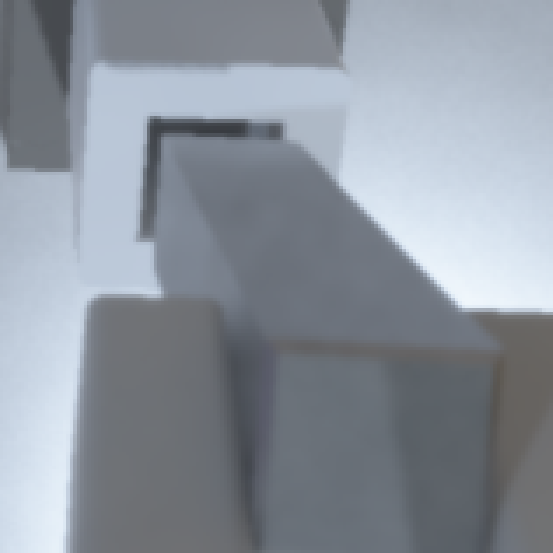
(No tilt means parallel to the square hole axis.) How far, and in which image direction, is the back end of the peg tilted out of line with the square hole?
4° to the right

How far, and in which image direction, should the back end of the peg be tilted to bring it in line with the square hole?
4° to the left

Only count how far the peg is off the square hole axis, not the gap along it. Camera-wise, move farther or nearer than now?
Farther

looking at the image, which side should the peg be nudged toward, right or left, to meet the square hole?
left

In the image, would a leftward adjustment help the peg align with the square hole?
Yes

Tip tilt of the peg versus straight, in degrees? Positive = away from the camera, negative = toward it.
+17°

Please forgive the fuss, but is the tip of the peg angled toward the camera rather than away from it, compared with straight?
No

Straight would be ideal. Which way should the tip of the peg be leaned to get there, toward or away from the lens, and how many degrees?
Toward the lens, 17°
